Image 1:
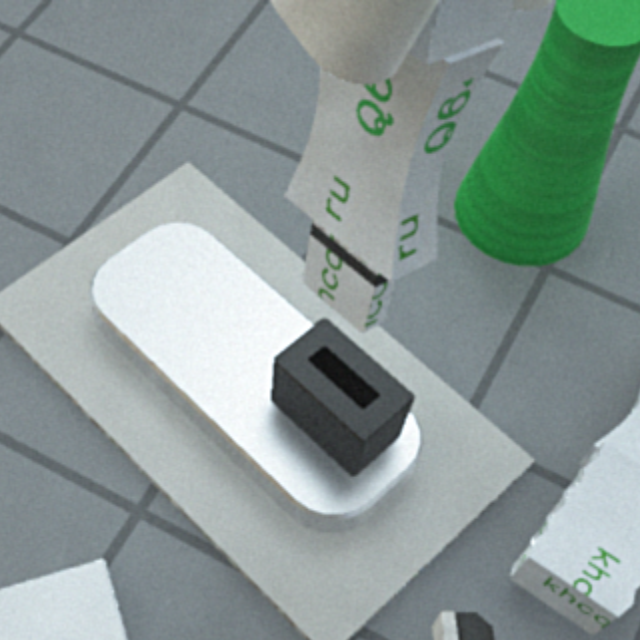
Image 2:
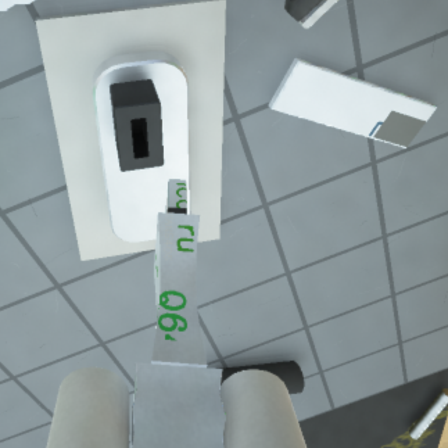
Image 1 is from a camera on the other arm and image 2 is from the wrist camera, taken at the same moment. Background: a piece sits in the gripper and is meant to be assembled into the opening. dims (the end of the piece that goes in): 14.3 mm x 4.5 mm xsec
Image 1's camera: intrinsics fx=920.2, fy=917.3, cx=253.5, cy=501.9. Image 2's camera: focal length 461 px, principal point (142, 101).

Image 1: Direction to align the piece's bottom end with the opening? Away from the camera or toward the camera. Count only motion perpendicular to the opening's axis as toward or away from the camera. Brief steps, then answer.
Image 1: leading end at (342, 302), opening at (343, 377)
Image 2: leading end at (175, 197), opening at (140, 138)
Let g be the gap along the axis, d the offset away from image 1's camera, and s the offset to the right in image 1
s ≈ -2.7 mm
In image 1 it looks 11.0 mm out along the axis: 0.52 g + 0.85 d + 0.01 s = 11.0
In image 2 it looks 5.1 mm across the axis (right is positive): -0.89 d - 0.46 s = 5.1
Solving: g = 28.3 mm, d = -4.3 mm
So: Away
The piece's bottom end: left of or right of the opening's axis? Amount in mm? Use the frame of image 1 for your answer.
2.7 mm left
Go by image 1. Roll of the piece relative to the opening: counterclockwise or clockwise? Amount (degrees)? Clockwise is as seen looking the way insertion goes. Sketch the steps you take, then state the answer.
Across its leading end, its midline runs from (313, 278) to (372, 328)
Matched to the opening, that would run from (310, 279) to (375, 326)
So it's rolled about 5° clockwise
So: 5° clockwise
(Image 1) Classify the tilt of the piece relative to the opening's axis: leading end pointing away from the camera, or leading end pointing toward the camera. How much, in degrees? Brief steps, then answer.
If it were straight, the piece would be seen about 36° from end-on
It's seen about 50° from end-on
Its rear end leans 50 - 36 = 14° away from the camera, so its leading end points toward the camera
So: 14° toward
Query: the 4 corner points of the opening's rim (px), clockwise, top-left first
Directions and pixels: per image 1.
(306, 359), (324, 344), (381, 395), (363, 410)
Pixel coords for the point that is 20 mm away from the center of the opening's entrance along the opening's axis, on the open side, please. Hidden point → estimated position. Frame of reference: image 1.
(357, 313)
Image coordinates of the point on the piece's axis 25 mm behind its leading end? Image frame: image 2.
(175, 290)
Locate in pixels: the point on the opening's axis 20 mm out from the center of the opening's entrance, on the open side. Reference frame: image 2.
(150, 180)
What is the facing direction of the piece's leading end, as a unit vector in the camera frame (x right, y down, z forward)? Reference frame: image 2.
[0.06, -0.61, 0.79]
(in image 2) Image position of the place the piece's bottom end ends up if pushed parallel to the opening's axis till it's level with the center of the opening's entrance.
(156, 135)
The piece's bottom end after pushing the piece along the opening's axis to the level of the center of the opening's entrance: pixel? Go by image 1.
(324, 394)
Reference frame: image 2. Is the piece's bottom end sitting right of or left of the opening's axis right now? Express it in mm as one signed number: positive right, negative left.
+5.1
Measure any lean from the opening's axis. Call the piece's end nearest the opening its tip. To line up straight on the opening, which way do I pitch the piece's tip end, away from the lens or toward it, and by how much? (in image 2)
Away from the lens, 5°
